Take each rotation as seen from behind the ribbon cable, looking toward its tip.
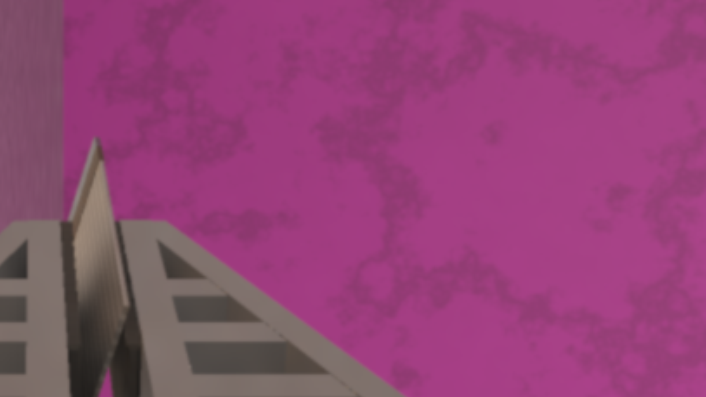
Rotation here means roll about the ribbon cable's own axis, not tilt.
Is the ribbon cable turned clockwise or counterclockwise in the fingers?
Clockwise
